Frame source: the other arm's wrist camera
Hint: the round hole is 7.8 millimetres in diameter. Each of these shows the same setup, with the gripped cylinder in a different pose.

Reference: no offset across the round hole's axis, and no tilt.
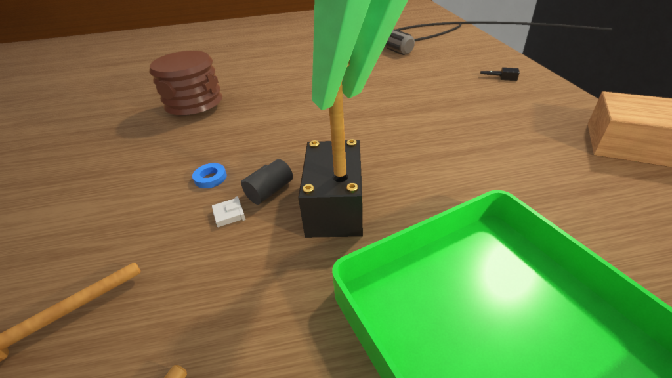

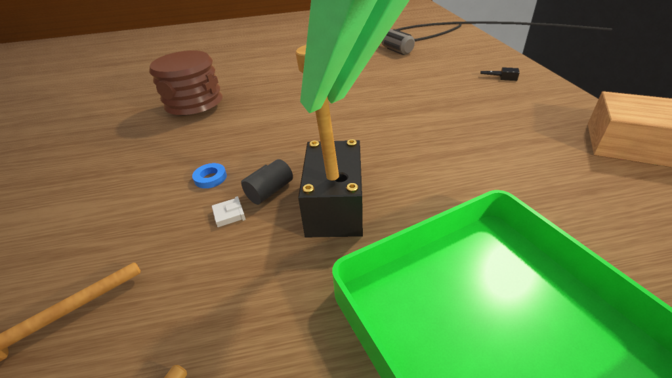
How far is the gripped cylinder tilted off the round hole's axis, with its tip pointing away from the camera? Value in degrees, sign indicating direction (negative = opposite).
-1
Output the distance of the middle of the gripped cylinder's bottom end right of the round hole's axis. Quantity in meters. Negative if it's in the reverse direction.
-0.0044
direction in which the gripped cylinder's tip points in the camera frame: [0.12, 0.77, 0.62]
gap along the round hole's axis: 0.0023 m

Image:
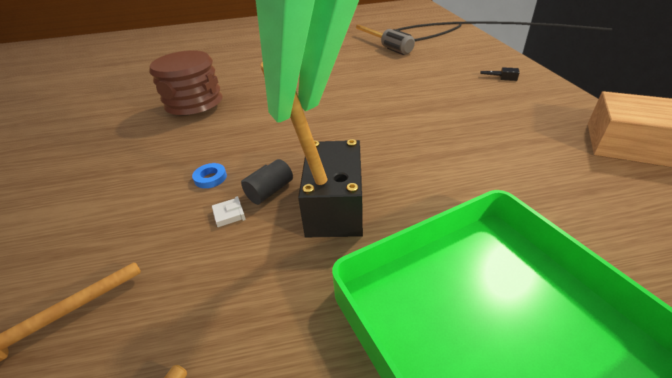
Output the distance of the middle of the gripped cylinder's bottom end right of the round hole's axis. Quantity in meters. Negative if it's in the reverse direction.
-0.0111
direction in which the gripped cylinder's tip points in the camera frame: [0.25, 0.74, 0.62]
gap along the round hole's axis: 0.0007 m
